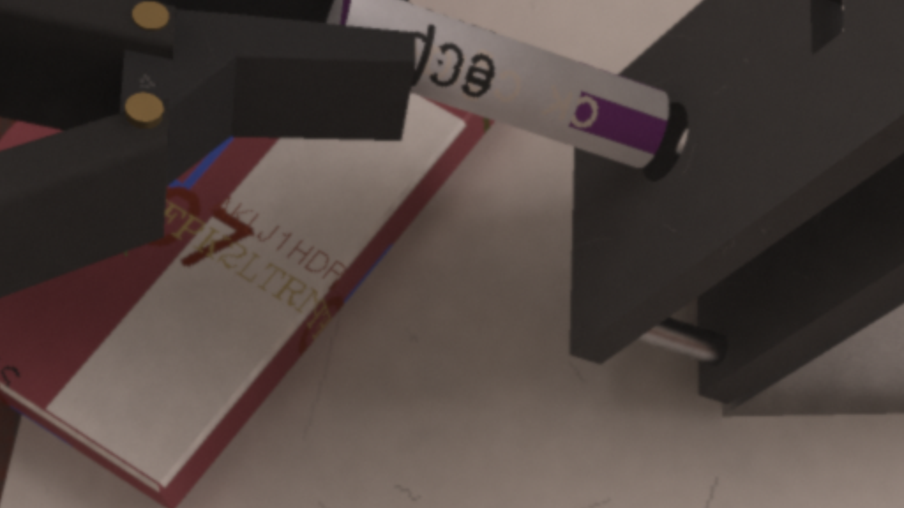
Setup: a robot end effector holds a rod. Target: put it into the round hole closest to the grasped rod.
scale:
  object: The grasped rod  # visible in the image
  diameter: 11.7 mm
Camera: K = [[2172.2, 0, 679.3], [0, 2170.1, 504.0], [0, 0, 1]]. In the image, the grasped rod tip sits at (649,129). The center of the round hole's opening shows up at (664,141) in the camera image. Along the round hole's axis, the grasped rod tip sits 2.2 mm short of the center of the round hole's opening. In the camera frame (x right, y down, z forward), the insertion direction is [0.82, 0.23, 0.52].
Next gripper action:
Tilt the rod's tail end 2° up in the image and 7° closer to the camera, pivoting on its leading end. Shift the rod 0.9 mm down in the image and 1.4 mm closer to the camera. Then slide it straight in.
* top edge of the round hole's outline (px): (679,102)
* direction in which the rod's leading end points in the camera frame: [0.88, 0.23, 0.42]
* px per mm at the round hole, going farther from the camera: 3.2
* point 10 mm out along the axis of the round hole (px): (606,119)
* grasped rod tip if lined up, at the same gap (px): (651,136)
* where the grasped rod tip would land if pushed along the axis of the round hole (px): (662,134)
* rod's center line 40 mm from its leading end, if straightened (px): (405,35)
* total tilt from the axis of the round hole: 7°
